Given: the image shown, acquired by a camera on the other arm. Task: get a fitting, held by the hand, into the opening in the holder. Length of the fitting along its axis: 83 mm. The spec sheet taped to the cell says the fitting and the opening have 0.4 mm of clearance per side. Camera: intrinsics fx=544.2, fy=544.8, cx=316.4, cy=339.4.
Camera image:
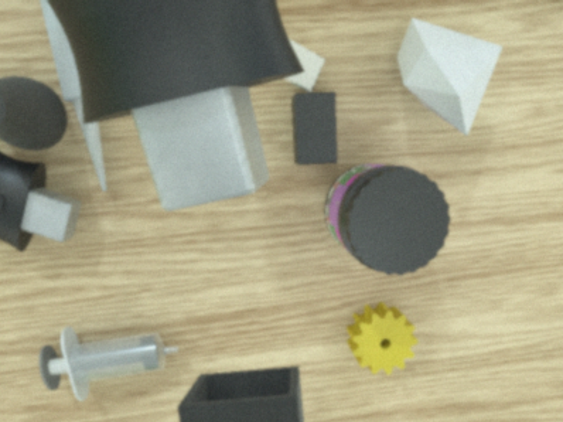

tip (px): (219,194)
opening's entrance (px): (244,384)
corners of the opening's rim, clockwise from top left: (206,375), (291,368), (288,394), (188,402)
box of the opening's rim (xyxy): [188, 368, 291, 402]
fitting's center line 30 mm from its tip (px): (180,55)
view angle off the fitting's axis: 84°
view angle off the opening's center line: 74°
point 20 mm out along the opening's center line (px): (235,304)
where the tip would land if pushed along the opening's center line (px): (240,379)
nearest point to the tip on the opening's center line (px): (222,193)
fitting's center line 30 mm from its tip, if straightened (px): (203,58)

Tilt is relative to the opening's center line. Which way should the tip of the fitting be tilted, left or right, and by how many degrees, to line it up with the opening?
Left, 9 degrees

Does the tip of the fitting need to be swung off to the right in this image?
No.

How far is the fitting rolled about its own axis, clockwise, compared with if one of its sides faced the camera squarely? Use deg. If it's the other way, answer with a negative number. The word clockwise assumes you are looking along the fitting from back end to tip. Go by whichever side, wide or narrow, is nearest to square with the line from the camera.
+16

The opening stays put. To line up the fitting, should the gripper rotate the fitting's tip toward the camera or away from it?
Rotate the tip 10° toward the camera.

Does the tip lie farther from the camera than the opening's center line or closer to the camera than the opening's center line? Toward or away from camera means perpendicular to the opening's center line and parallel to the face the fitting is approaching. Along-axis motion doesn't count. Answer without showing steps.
farther

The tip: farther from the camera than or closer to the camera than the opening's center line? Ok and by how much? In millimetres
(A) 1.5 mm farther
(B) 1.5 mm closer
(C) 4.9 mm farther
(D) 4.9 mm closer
C

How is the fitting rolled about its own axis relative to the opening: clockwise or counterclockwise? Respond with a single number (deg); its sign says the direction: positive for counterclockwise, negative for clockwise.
-7

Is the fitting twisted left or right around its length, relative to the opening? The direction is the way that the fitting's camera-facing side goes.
left
